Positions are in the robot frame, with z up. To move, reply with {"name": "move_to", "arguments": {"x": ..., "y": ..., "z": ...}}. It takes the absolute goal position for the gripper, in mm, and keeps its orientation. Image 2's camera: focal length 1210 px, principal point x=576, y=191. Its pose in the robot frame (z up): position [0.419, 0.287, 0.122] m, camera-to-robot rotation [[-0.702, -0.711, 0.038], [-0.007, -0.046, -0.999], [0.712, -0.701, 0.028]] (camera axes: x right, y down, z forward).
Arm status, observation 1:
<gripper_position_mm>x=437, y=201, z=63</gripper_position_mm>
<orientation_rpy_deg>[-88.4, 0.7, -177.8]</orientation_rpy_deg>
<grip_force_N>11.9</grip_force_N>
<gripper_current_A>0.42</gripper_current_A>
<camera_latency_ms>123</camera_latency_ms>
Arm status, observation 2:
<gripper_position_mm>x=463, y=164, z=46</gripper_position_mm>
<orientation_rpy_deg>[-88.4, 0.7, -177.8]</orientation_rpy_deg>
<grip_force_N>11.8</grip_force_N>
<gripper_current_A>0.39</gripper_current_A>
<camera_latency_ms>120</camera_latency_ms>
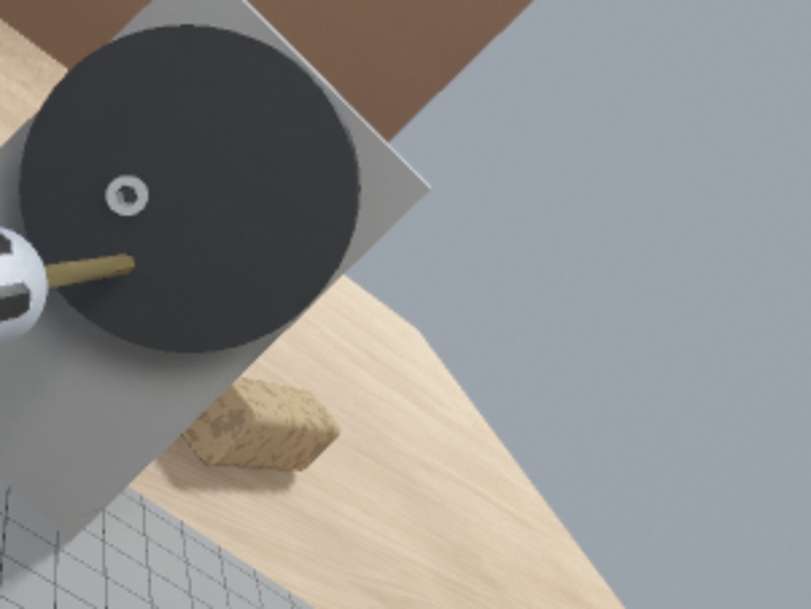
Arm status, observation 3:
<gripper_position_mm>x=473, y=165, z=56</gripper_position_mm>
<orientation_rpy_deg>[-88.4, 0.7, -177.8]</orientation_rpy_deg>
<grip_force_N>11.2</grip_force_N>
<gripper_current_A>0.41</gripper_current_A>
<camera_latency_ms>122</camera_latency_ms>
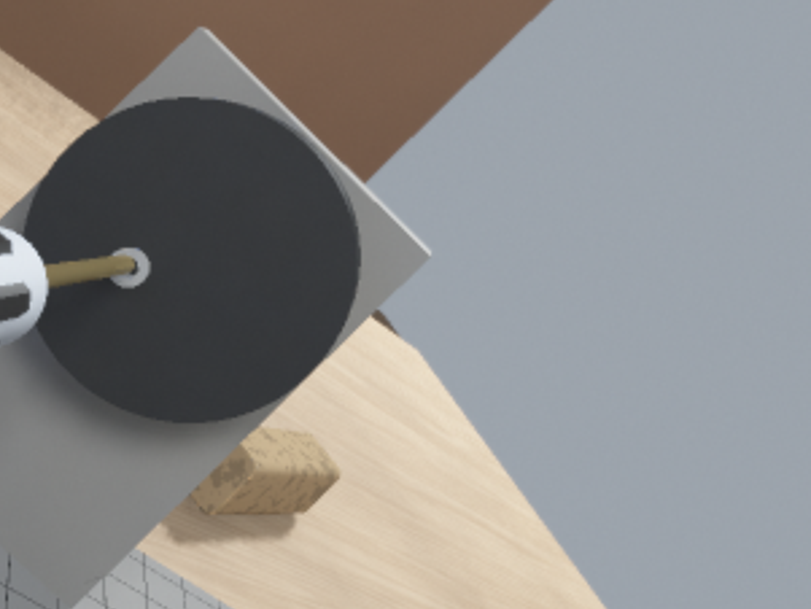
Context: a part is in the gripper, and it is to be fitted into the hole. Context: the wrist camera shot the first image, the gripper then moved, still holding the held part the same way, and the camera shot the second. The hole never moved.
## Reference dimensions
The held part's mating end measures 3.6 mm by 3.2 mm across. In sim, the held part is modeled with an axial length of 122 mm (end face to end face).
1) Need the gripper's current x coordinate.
473 mm
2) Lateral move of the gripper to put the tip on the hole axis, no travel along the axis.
{"name": "move_to", "arguments": {"x": 472, "y": 165, "z": 55}}
